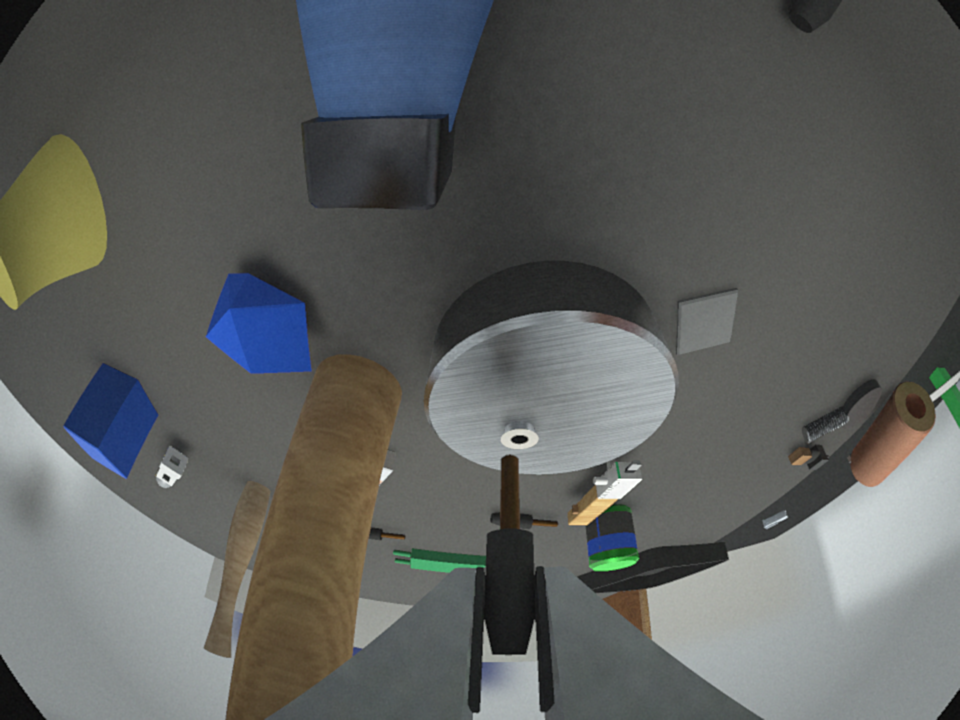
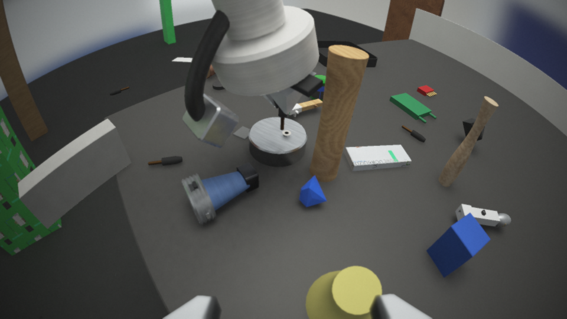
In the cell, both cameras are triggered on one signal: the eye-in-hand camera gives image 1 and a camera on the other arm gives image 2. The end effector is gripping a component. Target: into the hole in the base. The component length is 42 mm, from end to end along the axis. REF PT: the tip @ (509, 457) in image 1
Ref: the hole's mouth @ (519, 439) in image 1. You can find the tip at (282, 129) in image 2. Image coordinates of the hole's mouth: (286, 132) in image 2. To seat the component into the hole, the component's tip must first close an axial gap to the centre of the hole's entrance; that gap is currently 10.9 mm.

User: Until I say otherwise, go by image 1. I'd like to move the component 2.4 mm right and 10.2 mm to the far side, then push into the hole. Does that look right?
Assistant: Yes. It's already straight, so go ahead.
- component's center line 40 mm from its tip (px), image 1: (509, 646)
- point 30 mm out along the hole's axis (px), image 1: (522, 552)
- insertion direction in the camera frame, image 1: [0.02, -0.71, 0.70]
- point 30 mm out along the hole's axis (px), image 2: (288, 110)
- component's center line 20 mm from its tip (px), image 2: (282, 113)
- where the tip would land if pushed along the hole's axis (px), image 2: (281, 137)
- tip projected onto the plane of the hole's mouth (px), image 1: (509, 417)
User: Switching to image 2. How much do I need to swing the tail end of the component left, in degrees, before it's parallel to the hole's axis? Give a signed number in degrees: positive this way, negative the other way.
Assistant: -0.5
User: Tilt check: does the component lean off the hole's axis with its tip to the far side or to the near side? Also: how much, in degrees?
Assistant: far side, 0.9°
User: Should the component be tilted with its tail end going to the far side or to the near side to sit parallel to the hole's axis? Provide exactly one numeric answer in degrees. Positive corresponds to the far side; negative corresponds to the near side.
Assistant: 0.9
